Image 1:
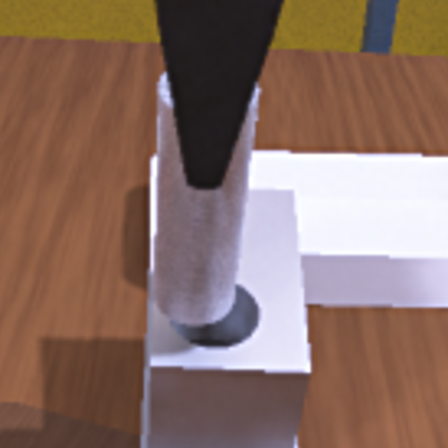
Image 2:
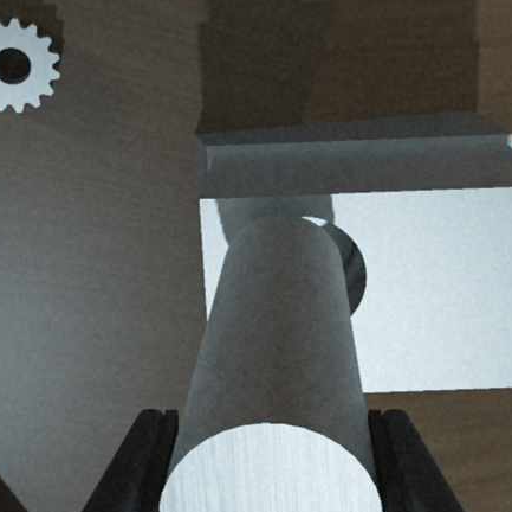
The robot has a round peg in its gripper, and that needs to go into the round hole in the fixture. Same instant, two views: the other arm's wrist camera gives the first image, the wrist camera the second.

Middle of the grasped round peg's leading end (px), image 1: (193, 292)
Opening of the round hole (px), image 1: (214, 312)
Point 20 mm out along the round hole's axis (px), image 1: (218, 270)
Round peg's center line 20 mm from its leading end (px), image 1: (197, 250)
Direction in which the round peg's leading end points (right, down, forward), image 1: [-0.01, 0.67, 0.74]
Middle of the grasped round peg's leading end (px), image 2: (282, 271)
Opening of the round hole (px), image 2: (302, 278)
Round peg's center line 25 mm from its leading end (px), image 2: (280, 319)
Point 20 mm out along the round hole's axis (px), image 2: (306, 313)
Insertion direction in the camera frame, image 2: [0.00, -0.26, 0.97]
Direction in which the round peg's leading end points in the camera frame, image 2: [0.03, -0.26, 0.97]
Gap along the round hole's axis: 14.2 mm
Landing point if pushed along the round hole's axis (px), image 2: (282, 250)
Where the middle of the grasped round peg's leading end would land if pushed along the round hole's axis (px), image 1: (191, 322)

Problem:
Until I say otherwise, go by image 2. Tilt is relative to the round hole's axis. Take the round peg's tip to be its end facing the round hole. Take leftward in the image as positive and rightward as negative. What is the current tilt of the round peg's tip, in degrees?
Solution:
-2°

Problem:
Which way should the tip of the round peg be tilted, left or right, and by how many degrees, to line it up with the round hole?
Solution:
Left, 2 degrees

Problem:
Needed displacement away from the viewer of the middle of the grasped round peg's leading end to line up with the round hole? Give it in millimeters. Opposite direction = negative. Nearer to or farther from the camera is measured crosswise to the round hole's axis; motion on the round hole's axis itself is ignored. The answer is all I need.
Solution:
+7.4

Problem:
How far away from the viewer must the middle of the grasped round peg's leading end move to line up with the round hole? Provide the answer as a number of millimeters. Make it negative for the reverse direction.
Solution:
+7.4

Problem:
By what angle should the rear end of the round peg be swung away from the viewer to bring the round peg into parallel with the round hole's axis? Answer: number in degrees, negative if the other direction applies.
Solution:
0

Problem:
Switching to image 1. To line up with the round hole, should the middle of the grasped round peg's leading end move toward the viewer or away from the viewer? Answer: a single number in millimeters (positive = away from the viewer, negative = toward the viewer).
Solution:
+5.0

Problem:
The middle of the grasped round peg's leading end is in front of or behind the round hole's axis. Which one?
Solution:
In front
